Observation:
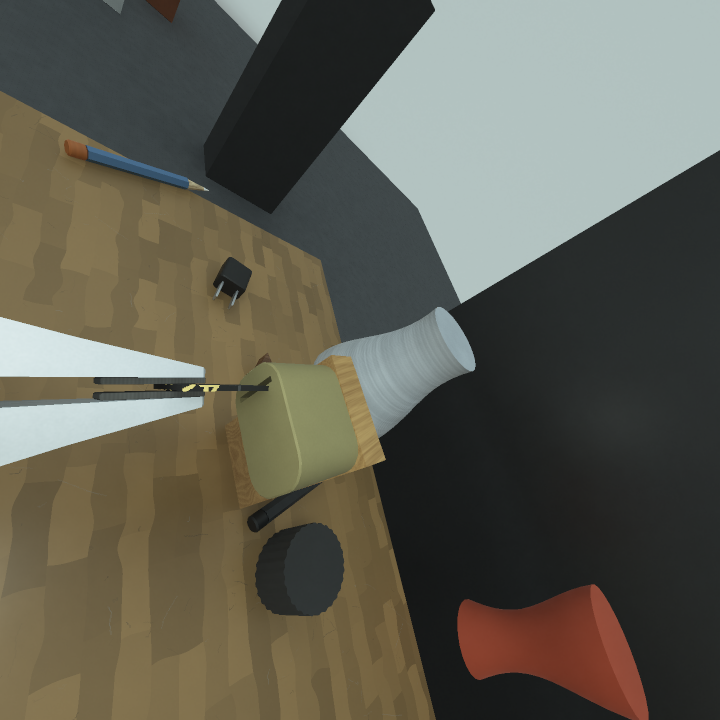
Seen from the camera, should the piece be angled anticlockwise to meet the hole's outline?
Yes

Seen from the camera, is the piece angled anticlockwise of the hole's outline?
No

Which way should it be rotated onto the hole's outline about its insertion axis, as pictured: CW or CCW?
CCW

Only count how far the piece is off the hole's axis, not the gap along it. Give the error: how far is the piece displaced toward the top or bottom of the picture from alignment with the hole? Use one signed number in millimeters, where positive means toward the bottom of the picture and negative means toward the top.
-1 mm

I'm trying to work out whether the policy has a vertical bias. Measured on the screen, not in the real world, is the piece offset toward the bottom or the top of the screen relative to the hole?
Top

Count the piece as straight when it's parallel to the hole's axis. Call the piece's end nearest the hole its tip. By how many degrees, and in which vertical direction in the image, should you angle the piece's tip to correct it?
2° up

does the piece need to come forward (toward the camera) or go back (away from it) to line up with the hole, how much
forward, 2 mm

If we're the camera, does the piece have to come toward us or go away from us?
toward us
